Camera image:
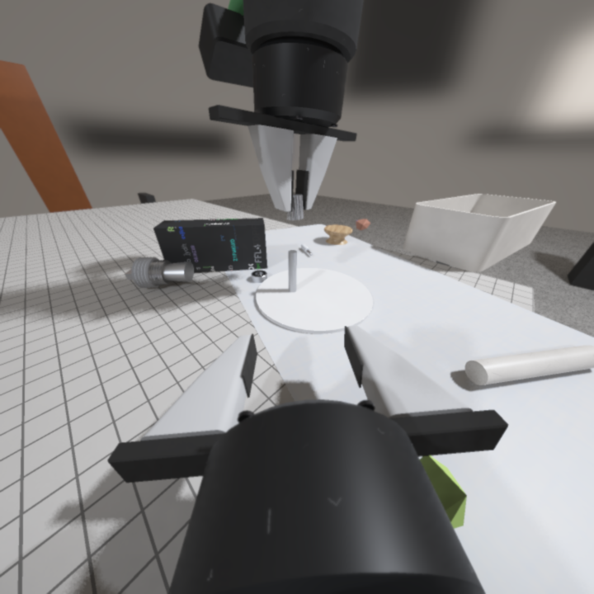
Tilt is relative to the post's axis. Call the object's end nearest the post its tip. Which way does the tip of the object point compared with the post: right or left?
Right

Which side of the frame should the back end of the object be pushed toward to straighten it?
Right

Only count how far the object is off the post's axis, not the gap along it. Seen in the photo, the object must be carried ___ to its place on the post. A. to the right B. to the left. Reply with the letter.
B
